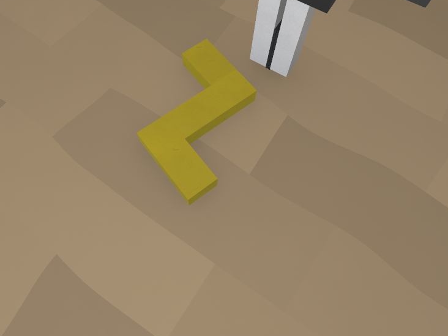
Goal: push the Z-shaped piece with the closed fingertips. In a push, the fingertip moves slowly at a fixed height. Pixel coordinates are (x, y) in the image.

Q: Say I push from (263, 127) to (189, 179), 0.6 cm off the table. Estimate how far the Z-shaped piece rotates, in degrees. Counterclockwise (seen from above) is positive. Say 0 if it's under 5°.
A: -15
